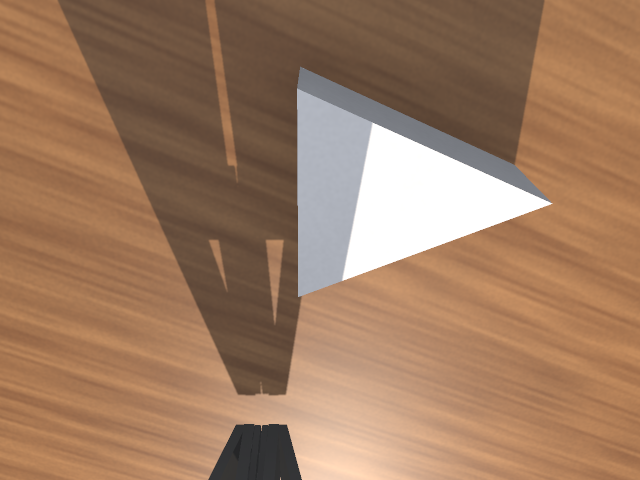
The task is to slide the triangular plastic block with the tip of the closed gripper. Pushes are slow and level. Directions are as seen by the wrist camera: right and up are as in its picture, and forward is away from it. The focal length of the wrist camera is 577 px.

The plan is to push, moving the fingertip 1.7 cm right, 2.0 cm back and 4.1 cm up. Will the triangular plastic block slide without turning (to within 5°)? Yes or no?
No
